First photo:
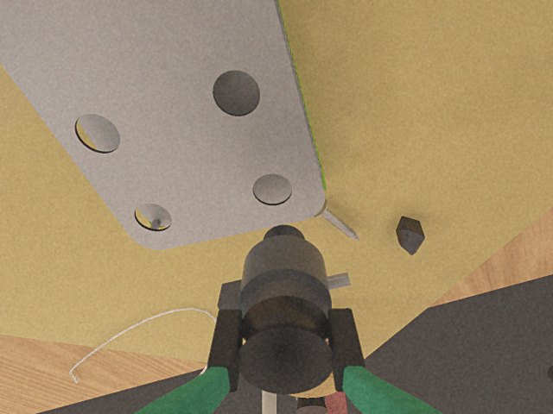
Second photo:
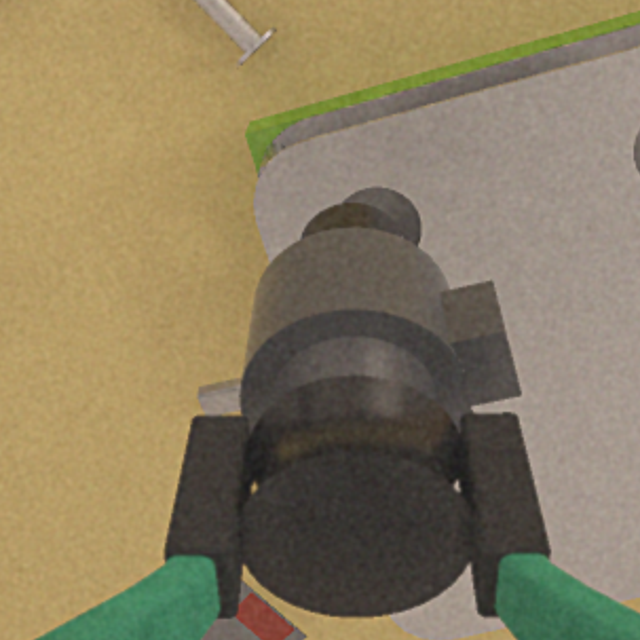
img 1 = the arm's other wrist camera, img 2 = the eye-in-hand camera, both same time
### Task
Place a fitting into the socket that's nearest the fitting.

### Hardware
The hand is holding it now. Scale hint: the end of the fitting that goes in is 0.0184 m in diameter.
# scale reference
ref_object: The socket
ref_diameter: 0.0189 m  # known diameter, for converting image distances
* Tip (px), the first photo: [283, 242]
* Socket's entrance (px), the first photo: [272, 190]
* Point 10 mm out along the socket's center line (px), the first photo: [271, 203]
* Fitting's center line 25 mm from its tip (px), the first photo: [284, 278]
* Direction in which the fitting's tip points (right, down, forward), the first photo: [0.01, -0.46, 0.89]
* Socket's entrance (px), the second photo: [376, 230]
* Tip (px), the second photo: [351, 245]
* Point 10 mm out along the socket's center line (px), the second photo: [378, 247]
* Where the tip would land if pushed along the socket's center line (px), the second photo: [350, 196]
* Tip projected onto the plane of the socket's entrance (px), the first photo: [283, 202]

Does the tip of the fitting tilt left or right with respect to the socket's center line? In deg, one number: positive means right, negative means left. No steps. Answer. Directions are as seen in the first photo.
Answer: 0

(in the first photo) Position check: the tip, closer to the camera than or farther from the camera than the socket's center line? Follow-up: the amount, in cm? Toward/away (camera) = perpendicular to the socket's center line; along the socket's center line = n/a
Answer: 0.74 cm farther

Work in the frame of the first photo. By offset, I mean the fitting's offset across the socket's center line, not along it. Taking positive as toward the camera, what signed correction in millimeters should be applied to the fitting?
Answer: +7.4 mm

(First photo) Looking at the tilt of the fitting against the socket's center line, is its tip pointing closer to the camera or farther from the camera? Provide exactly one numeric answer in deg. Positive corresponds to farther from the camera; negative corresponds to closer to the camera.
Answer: 11

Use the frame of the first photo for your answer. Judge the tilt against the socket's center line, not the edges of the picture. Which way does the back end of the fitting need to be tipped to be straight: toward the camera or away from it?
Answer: The back end needs to be tipped away from the camera.

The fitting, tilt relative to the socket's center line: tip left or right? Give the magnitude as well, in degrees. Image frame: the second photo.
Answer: 1 deg right

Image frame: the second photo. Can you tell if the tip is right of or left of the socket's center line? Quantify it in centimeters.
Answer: 0.49 cm left

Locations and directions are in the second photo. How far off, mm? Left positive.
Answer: 4.9 mm
